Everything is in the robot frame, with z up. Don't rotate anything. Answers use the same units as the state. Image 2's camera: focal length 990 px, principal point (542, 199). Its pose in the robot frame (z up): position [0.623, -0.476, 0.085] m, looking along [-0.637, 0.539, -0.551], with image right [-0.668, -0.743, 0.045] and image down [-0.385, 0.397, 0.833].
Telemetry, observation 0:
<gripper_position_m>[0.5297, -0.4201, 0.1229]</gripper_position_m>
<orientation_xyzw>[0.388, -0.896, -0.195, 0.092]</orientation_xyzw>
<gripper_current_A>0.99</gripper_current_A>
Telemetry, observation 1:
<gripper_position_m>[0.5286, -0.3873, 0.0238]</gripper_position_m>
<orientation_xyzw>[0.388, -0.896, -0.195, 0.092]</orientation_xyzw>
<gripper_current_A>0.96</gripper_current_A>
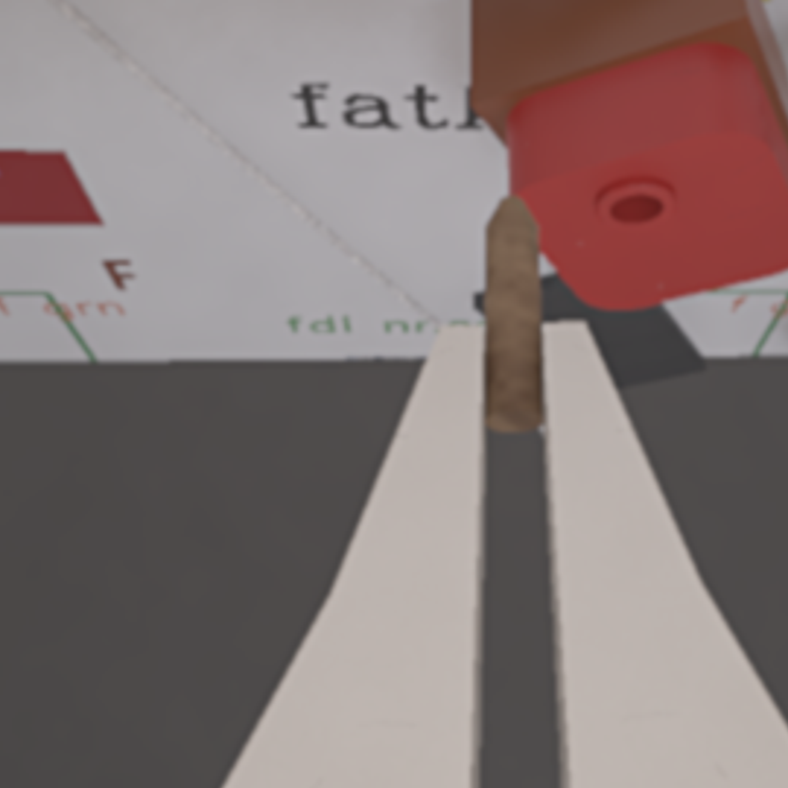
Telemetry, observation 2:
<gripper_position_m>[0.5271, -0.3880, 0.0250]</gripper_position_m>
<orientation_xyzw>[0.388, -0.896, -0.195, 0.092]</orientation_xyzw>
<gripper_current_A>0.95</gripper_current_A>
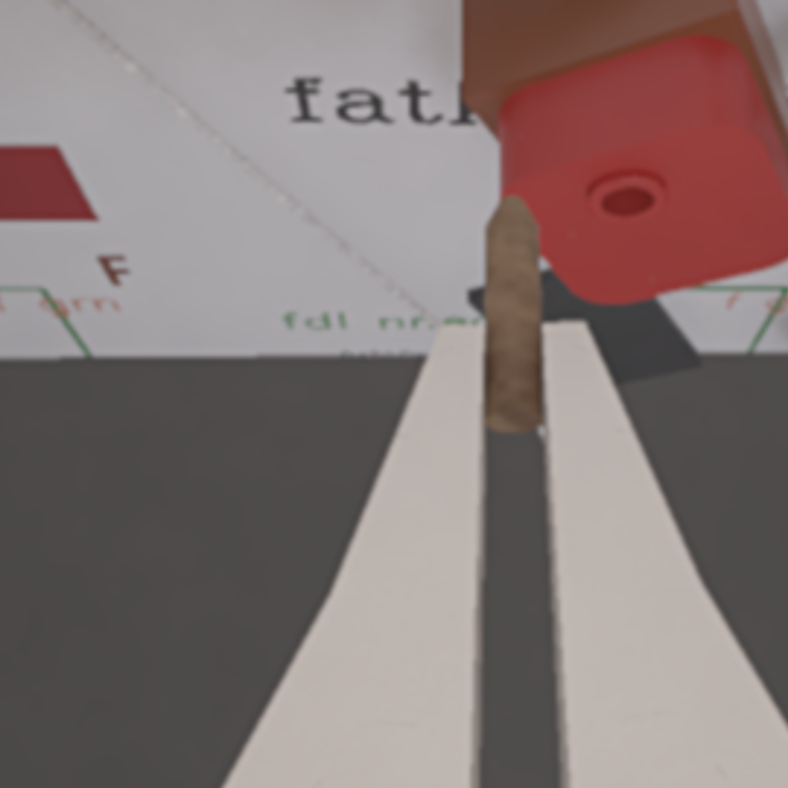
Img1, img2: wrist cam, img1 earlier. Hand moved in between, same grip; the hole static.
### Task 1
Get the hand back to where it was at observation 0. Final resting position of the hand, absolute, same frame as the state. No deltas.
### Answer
[0.5297, -0.4201, 0.1229]
